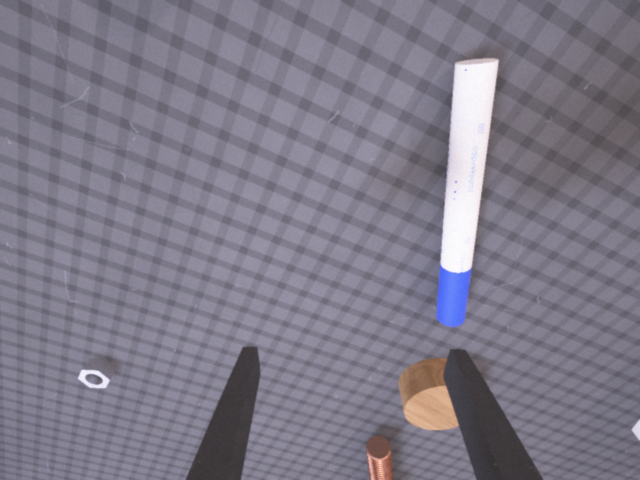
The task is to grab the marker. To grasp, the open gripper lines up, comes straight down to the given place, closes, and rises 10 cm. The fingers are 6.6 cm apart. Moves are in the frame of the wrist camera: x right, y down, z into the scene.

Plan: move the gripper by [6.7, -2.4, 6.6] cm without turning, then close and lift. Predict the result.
It slips out of the fingers as they lift.

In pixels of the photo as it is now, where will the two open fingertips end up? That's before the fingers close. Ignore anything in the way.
[404, 273] and [527, 275]

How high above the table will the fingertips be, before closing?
1.4 cm

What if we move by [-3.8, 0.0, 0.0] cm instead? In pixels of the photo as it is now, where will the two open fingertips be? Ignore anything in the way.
[150, 358] and [337, 361]

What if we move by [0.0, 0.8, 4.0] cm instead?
[273, 347] and [415, 349]

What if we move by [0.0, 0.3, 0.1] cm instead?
[259, 366] and [445, 368]

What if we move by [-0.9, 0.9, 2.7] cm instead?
[248, 358] and [401, 360]
